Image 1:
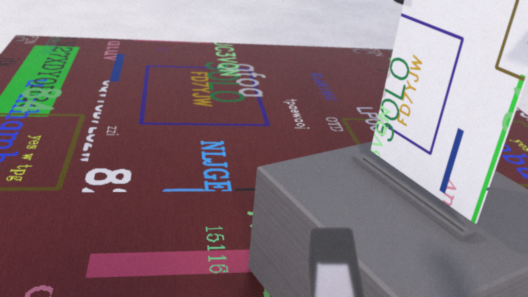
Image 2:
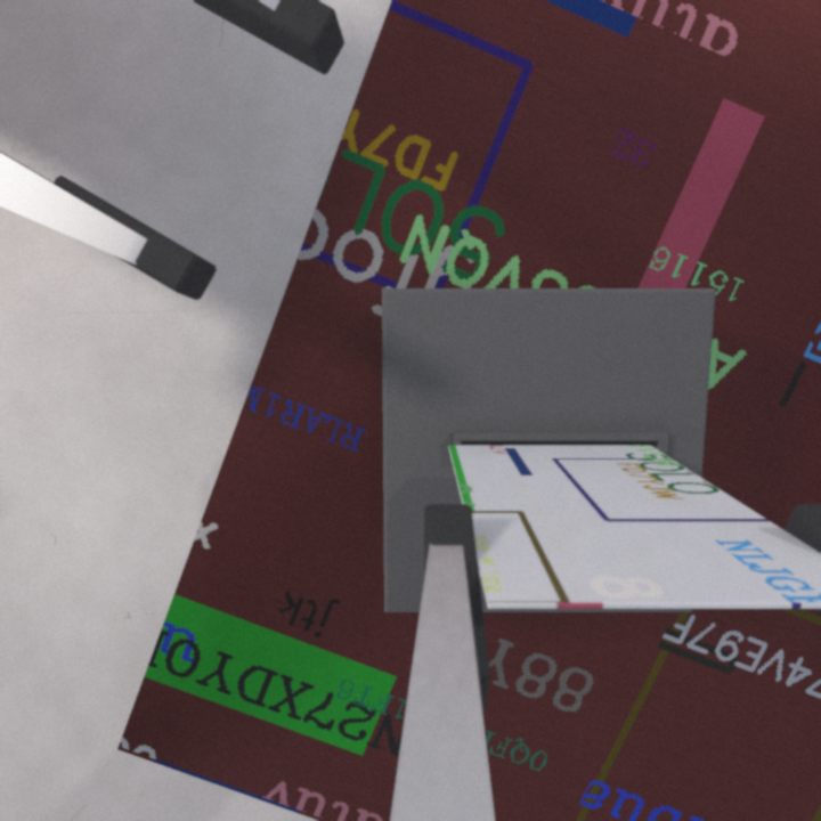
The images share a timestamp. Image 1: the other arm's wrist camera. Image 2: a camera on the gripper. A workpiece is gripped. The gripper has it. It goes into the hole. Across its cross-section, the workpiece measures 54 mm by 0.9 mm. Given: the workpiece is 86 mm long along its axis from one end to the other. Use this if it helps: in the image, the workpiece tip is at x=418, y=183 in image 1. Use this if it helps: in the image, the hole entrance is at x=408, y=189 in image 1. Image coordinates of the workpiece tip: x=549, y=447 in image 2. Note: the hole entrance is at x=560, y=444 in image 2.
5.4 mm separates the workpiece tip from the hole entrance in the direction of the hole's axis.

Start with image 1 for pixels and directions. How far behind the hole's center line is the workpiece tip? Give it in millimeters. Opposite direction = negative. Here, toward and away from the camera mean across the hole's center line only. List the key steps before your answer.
Image 1: tip at x=418, y=183, hole at x=408, y=189
Image 2: tip at x=549, y=447, hole at x=560, y=444
Let g be the gap along the axis, d the offset away from image 1's camera, and s the offset to the right in image 1
s ≈ 2.8 mm
In image 1 it looks 3.1 mm out along the axis: 0.87 g + 0.5 d = 3.1
In image 2 it looks -1.6 mm out along the axis: 0.31 g + 0.94 d - 0.16 s = -1.6
Solving: g = 5.3 mm, d = -3.0 mm
Answer: -3.0

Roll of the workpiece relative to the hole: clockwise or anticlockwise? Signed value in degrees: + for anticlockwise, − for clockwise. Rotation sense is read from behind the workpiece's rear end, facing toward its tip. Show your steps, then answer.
Across its tip, its midline runs from x=373, y=152 to x=472, y=221
Matched to the hole, that would run from x=373, y=152 to x=472, y=221
So it's rolled about 0°
Answer: 0

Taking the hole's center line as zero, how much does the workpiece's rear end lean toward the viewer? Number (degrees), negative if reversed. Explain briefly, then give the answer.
If it were straight, the workpiece would be seen about 61° from end-on
It's seen about 62° from end-on
Its rear end leans 62 - 61 = 1° away from the viewer, so its tip points toward the viewer
Answer: -1

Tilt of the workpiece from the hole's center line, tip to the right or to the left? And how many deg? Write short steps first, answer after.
Tip at x=418, y=183
50 mm back along its center line: x=454, y=53
If it were straight, that would be at x=451, y=54
The difference has a component of 3.4 px to the right
At about 3.18 px/mm, that's 3.4 / 3.18 = 1.1 mm
Its rear end leans asin(1.1 / 50) = 1° that way, so its tip points to the left
Answer: left, 1 degree
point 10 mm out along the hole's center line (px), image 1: x=414, y=167
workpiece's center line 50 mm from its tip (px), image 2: x=607, y=511
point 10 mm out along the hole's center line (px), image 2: x=569, y=452
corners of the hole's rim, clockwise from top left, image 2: x=465, y=442, x=655, y=442, x=655, y=447, x=465, y=447
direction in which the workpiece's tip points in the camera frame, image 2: [0.00, -0.19, 0.98]
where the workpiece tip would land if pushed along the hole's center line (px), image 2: x=545, y=442
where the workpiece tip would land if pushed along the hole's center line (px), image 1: x=415, y=195
